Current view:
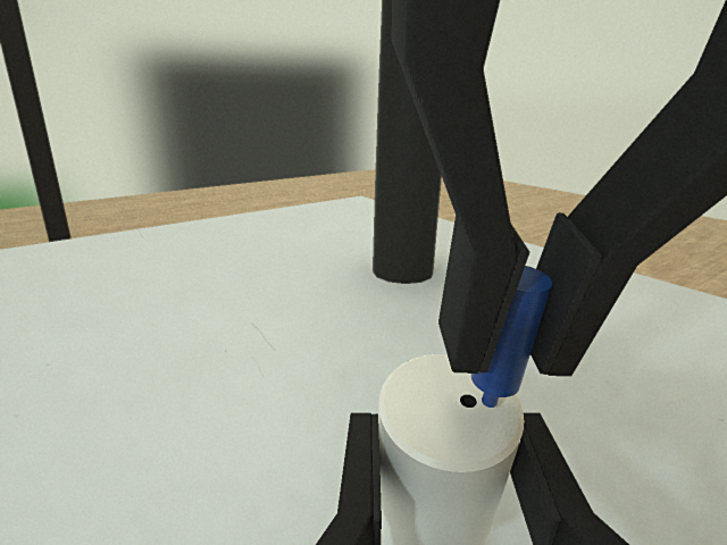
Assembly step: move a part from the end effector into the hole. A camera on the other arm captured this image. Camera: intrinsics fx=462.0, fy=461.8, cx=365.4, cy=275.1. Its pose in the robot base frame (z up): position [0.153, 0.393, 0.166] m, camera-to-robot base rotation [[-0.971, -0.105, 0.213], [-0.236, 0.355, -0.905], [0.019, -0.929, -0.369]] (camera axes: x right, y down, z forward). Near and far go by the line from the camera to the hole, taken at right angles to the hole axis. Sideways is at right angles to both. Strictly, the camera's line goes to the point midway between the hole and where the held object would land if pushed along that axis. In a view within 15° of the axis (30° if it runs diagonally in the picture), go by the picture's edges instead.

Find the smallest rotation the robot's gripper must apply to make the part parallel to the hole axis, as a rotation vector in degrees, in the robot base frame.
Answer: [-7, 2, -1]
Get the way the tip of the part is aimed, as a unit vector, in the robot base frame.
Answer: [0.08, -0.13, -0.99]
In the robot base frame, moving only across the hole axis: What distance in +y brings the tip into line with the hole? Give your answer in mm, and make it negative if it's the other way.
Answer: -2
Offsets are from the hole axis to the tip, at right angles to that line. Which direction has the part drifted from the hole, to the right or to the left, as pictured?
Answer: It has drifted to the right.
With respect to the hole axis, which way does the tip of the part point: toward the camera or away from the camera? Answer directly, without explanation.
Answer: toward
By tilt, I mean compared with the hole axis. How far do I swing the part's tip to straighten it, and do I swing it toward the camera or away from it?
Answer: 7°, away from the camera
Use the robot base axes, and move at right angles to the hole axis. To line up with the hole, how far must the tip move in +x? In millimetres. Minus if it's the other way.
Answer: 5
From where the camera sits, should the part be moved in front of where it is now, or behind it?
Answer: behind
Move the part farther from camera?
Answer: Yes
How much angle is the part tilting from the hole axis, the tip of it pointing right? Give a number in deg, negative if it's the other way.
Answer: -1
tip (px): [489, 402]
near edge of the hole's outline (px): [466, 407]
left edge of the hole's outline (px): [460, 398]
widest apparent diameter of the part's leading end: 17 px
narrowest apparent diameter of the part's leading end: 11 px
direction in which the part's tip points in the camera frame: [-0.06, 0.86, 0.50]
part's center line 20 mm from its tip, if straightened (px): [503, 342]
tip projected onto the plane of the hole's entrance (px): [487, 410]
